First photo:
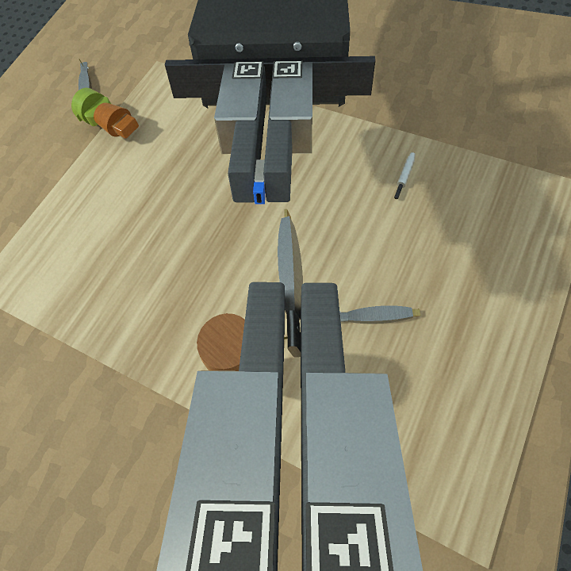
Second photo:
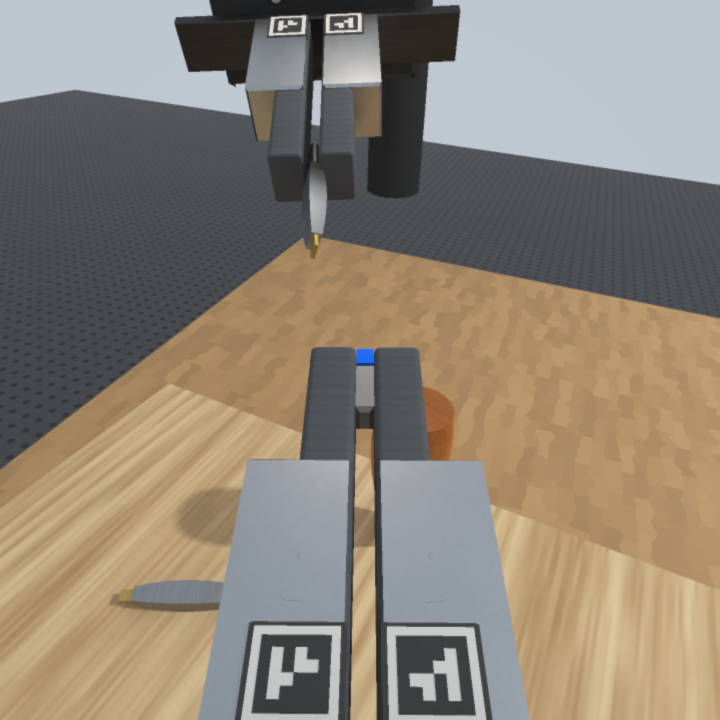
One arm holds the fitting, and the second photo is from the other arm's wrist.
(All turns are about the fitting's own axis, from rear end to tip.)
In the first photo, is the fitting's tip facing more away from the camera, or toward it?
away
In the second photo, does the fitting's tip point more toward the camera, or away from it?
toward
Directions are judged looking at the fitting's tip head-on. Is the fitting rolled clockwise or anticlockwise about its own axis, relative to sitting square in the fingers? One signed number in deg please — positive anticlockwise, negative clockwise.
-20
